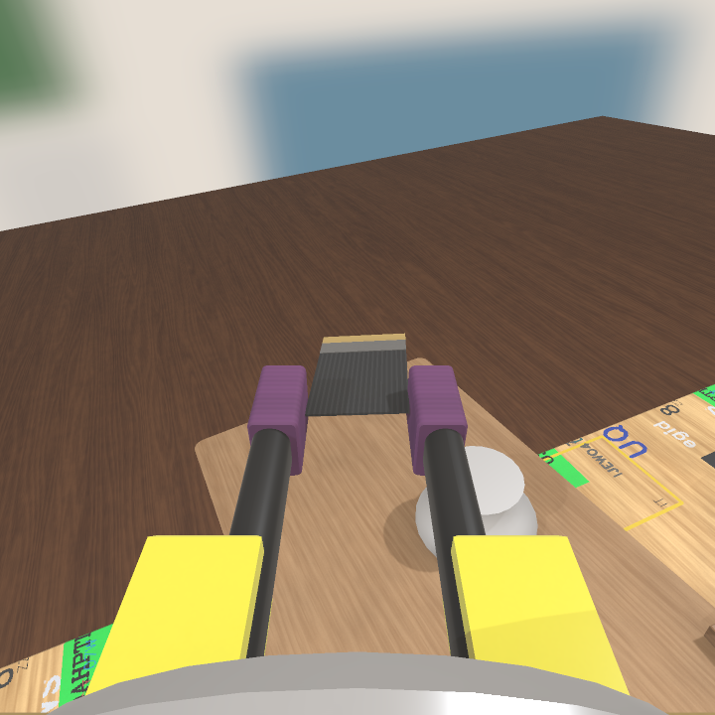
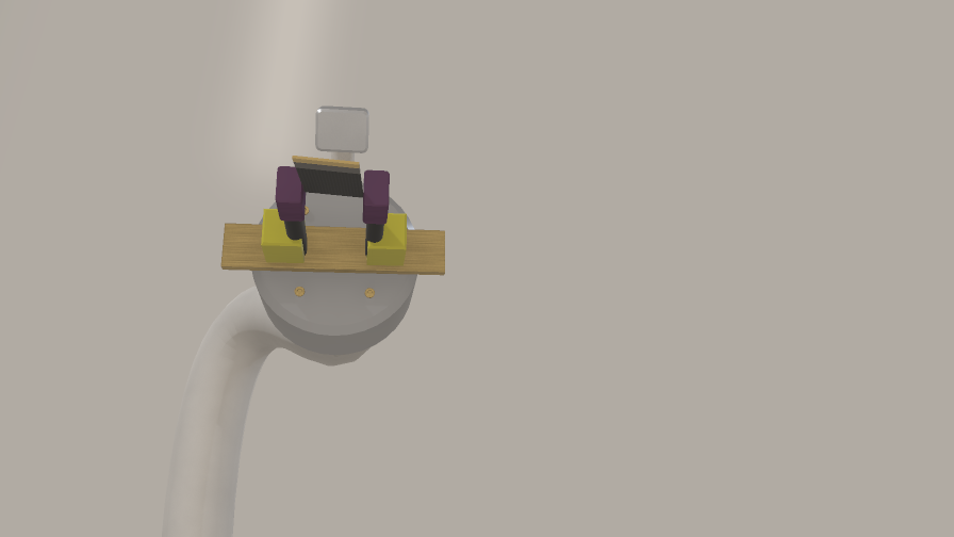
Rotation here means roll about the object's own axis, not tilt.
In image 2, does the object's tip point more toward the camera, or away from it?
toward
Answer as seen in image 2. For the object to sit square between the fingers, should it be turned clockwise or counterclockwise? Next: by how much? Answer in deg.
counterclockwise, 5°
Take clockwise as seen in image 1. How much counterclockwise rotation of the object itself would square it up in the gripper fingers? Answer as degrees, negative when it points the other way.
-5
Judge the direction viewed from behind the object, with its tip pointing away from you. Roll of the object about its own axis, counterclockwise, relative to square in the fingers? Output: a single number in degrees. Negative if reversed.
5
